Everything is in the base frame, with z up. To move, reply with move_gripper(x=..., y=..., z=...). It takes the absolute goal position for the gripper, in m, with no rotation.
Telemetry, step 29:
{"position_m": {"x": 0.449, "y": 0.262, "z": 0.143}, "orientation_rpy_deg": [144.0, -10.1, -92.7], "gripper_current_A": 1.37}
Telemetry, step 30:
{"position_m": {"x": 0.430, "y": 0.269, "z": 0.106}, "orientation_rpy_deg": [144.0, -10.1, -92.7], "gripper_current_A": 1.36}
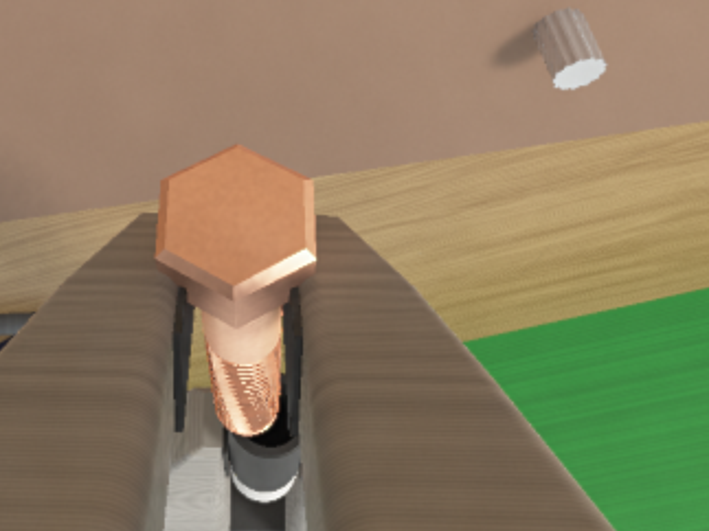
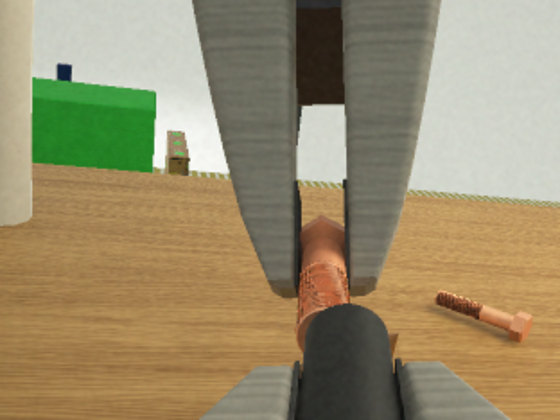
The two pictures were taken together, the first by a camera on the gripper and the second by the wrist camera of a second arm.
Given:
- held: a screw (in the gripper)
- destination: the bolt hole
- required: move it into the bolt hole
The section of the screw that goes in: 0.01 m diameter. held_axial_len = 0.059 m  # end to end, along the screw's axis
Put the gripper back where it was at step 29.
move_gripper(x=0.449, y=0.262, z=0.143)
